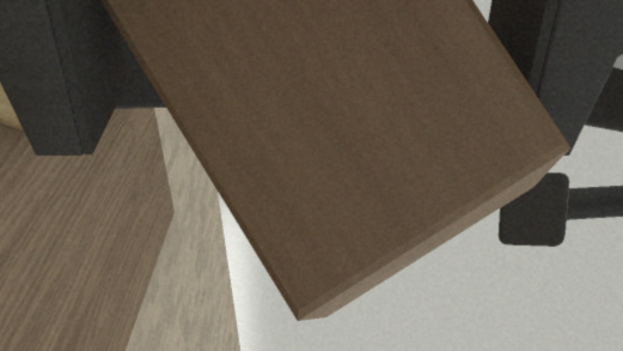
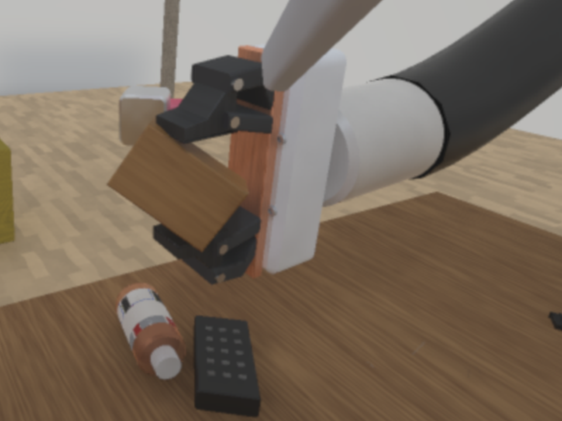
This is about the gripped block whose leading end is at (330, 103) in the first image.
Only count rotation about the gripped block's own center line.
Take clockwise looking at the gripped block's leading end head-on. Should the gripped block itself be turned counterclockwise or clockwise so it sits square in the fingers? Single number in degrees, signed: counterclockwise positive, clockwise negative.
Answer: 32
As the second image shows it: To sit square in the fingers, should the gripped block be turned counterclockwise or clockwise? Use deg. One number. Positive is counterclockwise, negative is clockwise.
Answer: 32
